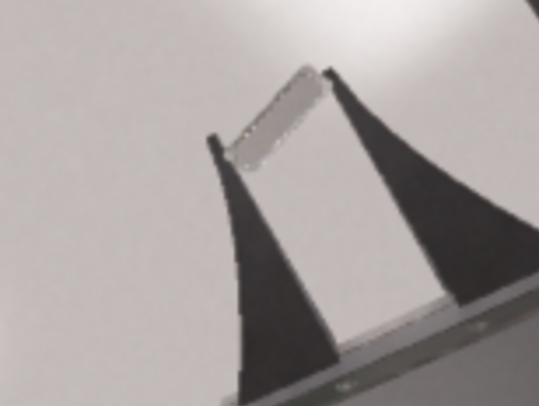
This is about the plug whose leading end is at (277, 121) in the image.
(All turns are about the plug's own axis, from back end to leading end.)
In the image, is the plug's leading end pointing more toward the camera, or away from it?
toward
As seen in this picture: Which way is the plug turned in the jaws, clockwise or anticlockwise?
anticlockwise
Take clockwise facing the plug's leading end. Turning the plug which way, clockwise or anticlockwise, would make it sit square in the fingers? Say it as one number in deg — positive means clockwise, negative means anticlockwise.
19
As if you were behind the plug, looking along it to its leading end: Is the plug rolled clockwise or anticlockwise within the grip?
clockwise
